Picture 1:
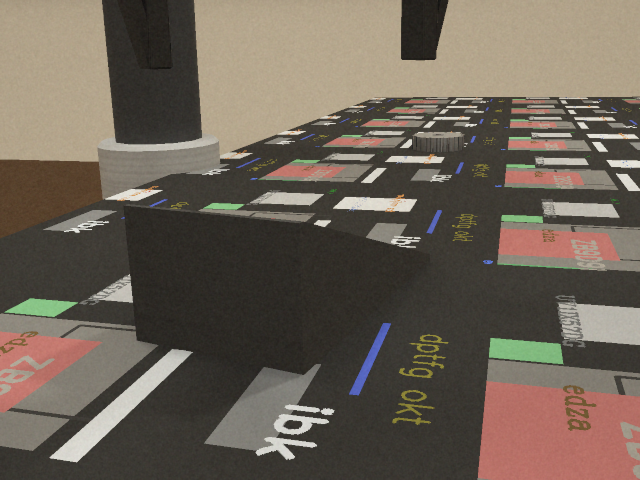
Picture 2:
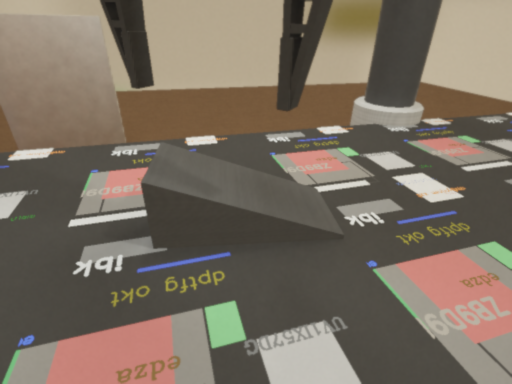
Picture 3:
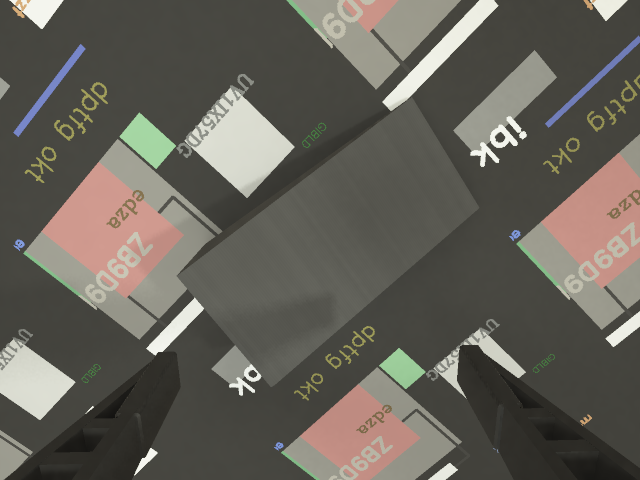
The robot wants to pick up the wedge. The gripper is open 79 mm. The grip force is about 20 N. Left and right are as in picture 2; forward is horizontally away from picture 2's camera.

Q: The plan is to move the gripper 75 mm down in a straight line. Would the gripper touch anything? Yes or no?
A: Yes
